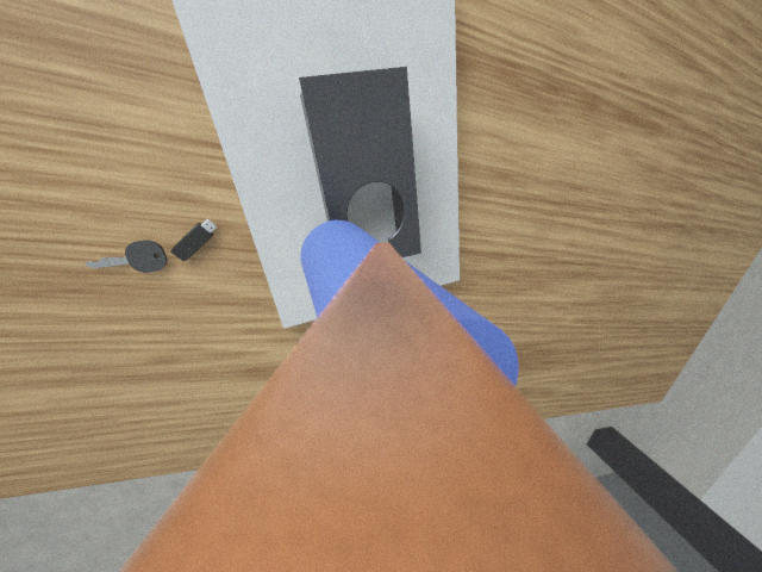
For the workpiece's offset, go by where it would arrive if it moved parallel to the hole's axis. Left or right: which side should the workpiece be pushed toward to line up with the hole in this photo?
right

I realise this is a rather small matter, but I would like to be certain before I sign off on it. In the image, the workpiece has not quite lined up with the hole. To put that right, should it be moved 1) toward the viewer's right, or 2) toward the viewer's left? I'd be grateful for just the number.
1

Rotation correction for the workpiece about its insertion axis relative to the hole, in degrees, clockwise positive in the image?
-9

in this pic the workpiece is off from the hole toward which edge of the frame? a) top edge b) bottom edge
b

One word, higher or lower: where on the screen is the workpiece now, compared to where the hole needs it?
lower
